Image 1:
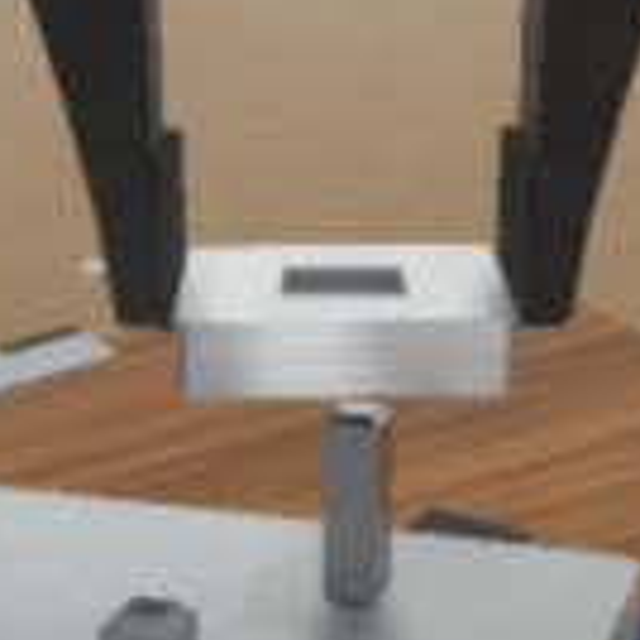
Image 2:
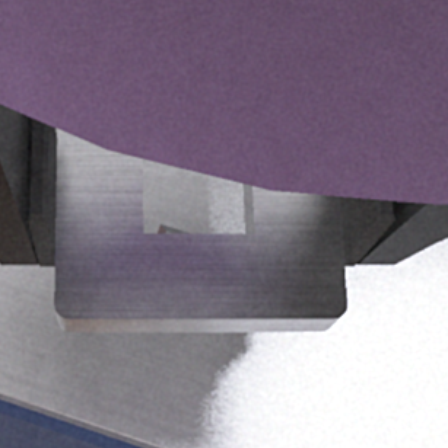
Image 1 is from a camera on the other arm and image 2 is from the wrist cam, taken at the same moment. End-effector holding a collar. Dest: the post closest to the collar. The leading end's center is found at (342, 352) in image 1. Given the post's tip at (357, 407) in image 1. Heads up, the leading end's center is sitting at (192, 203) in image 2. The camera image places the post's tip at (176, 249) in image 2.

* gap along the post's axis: 0.008 m
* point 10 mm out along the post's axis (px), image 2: (180, 228)
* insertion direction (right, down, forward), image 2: [0.00, 0.30, 0.95]
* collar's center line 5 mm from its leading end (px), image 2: (195, 190)
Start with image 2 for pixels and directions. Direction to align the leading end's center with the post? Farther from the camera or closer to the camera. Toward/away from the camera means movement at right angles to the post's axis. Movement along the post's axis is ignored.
closer
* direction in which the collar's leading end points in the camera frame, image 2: [0.00, 0.30, 0.95]
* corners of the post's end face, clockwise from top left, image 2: (166, 231), (195, 240), (186, 268), (156, 259)
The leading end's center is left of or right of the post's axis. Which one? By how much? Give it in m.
0.001 m right
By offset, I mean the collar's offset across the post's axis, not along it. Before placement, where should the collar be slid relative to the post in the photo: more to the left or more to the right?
It should be slid more to the left.
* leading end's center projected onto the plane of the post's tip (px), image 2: (188, 221)
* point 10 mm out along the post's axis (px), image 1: (357, 325)
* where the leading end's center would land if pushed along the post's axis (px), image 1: (342, 418)
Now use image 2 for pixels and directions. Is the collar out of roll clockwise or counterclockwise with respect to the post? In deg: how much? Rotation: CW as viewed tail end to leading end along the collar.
19° counterclockwise
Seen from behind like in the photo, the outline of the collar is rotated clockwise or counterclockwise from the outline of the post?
counterclockwise
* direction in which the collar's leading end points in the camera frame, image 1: [0.00, 0.92, 0.40]
